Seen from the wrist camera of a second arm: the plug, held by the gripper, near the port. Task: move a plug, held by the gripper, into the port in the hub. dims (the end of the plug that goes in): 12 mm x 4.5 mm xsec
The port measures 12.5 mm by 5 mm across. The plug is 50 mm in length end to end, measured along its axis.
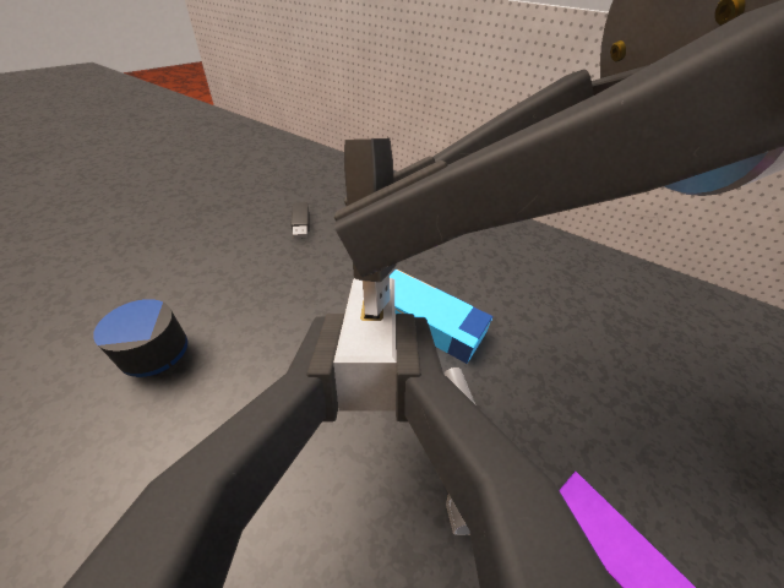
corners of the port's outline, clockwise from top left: [366, 300], [380, 300], [379, 319], [363, 319]
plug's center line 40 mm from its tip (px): [370, 178]
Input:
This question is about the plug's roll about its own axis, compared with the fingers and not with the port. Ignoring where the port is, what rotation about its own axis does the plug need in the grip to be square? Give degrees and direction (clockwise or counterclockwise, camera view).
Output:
20° counterclockwise
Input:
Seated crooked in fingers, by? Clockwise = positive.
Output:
+20°
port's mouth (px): [372, 309]
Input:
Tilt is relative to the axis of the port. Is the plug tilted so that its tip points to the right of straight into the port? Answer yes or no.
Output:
yes
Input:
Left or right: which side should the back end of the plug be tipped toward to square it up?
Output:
Right
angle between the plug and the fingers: 67 degrees
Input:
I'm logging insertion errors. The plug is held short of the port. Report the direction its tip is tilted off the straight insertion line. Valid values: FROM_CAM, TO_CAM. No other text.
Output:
TO_CAM
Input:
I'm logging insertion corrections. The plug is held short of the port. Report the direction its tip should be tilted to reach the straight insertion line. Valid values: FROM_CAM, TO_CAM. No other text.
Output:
FROM_CAM
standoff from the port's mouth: 2.0 mm
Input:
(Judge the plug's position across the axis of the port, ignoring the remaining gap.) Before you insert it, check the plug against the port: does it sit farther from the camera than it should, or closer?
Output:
Closer
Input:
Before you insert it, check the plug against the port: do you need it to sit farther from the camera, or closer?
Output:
Farther
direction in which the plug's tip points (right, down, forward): [0.03, 0.91, 0.42]
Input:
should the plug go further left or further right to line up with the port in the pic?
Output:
further left
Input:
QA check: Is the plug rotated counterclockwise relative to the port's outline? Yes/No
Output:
No
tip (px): [378, 306]
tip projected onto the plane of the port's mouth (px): [378, 312]
